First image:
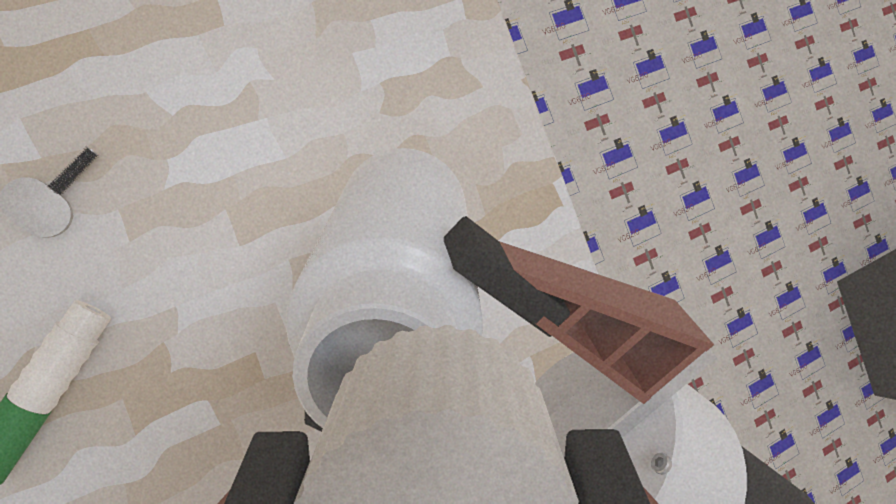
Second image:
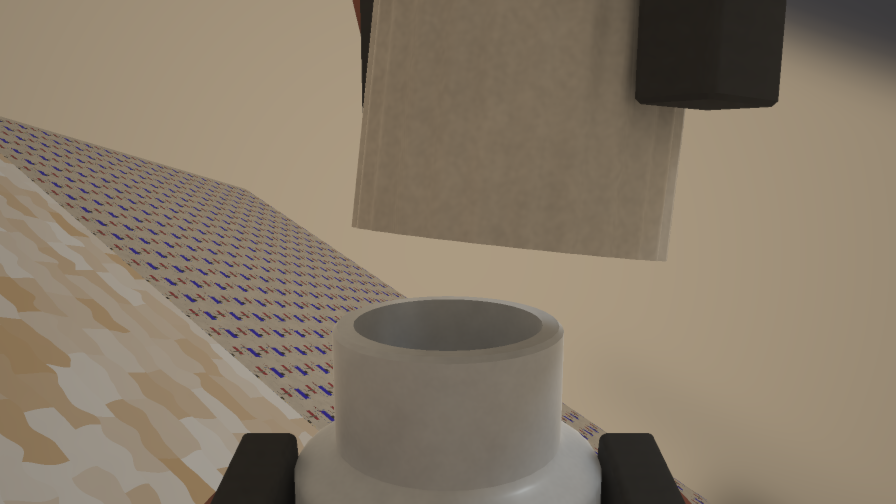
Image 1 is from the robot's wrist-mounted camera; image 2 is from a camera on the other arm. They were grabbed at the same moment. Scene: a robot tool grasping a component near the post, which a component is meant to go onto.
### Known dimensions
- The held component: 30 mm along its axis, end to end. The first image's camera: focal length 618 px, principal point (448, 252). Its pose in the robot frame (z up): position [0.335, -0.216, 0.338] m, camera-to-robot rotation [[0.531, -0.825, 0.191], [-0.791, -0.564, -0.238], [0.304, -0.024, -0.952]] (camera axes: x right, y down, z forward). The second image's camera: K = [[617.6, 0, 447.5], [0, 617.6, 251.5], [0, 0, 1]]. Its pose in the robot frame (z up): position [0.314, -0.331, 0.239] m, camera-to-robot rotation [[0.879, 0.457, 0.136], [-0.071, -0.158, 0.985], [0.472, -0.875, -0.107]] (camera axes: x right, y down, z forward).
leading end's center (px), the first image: (439, 426)
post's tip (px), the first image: (376, 380)
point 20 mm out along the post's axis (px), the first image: (365, 450)
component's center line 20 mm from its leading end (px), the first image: (437, 497)
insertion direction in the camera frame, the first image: [-0.02, -0.37, 0.93]
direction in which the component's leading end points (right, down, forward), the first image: [0.00, -0.22, 0.98]
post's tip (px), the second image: (448, 321)
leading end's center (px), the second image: (505, 242)
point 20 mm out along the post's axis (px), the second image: (448, 177)
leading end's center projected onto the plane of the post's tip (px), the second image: (504, 342)
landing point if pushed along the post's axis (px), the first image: (439, 385)

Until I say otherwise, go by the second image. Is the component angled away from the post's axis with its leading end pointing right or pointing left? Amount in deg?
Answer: left, 6 deg

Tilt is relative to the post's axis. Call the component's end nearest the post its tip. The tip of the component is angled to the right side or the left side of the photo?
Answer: It is angled to the left side.

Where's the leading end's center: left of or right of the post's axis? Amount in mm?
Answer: right, 7.4 mm

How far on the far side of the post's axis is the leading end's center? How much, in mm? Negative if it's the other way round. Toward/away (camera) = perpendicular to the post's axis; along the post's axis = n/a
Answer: -9.4

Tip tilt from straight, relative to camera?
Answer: 7° toward the camera.

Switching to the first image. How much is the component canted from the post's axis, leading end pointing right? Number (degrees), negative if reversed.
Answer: 2

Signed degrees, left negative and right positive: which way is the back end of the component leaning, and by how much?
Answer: -2°
